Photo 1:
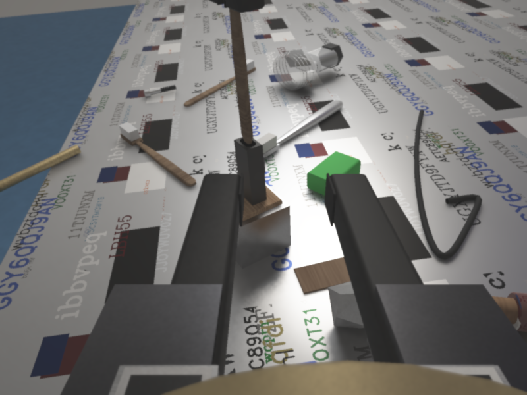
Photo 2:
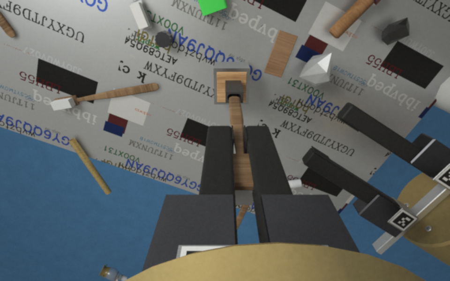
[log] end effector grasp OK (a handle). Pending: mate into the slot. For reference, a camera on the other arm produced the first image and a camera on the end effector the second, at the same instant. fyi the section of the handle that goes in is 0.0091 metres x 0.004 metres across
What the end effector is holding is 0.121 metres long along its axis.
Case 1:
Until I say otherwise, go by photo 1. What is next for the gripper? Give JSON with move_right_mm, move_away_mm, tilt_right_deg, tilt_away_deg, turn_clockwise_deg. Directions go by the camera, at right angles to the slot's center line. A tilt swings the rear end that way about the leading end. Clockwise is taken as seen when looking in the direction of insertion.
{"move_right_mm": 0.0, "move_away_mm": 0.0, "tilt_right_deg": 0, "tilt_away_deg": 0, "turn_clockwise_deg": 0}
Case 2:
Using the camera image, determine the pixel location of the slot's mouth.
x=247, y=142
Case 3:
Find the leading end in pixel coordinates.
x=247, y=141
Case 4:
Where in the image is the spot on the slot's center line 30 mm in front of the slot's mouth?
x=242, y=90
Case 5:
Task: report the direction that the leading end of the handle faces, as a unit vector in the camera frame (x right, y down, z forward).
[0.06, 0.79, 0.61]
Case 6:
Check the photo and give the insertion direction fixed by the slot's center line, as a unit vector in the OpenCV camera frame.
[0.06, 0.79, 0.61]
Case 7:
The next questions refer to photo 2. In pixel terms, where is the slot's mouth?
x=234, y=97
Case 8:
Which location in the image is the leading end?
x=234, y=97
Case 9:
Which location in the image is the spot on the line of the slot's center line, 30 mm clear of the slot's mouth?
x=235, y=110
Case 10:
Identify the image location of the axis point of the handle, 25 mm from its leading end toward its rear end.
x=235, y=108
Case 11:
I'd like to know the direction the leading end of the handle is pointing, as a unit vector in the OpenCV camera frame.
[0.00, -0.46, 0.89]
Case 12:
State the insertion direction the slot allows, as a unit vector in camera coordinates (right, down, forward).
[0.00, -0.46, 0.89]
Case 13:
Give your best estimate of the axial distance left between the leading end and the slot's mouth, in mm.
0.1
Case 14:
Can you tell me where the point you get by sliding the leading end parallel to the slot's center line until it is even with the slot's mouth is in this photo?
x=234, y=97
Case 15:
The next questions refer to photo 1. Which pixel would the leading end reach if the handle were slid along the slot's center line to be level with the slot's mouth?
x=247, y=142
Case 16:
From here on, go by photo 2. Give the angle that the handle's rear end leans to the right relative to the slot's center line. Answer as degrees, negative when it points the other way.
0
